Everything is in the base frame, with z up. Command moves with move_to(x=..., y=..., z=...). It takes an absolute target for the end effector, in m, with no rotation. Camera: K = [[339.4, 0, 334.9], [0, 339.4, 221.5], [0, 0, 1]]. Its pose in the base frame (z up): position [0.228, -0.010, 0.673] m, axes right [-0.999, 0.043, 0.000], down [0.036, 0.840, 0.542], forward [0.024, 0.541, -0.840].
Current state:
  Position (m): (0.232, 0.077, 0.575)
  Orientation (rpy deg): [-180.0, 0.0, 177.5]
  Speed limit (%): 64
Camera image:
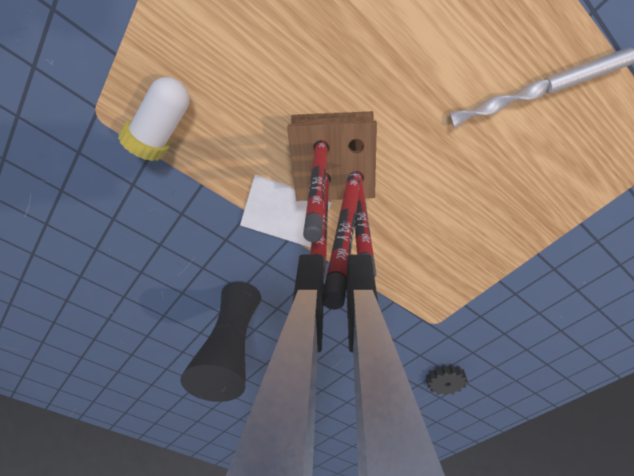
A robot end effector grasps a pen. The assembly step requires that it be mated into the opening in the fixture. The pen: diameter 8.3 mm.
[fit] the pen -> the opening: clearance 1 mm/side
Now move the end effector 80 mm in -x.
move_to(x=0.152, y=0.077, z=0.575)
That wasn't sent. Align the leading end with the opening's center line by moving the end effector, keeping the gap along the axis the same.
move_to(x=0.231, y=0.064, z=0.575)
